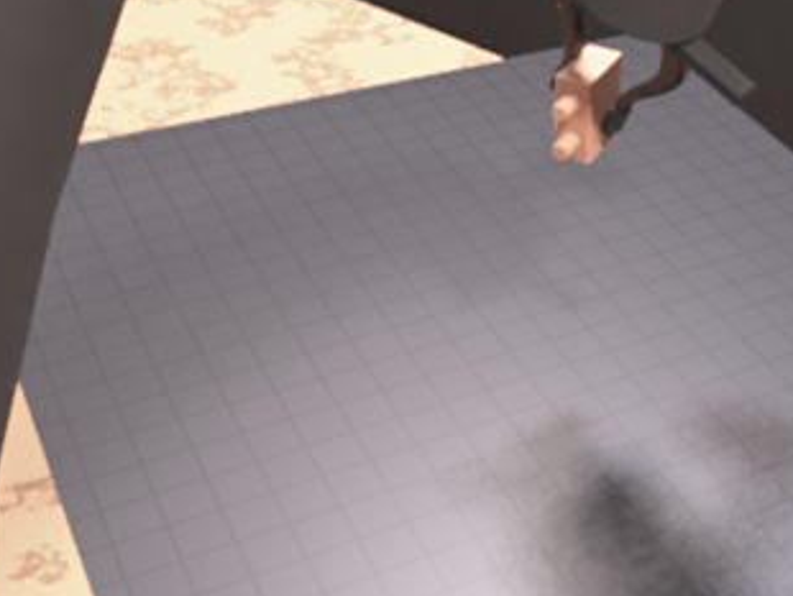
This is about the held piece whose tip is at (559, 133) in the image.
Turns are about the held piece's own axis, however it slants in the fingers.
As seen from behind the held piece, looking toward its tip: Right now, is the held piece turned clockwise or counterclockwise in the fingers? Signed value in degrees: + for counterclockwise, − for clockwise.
-23
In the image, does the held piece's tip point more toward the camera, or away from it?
Toward
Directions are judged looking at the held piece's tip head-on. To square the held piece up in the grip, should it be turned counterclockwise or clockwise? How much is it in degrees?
23 degrees clockwise
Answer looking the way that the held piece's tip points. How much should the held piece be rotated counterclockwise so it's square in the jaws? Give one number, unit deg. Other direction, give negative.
+23
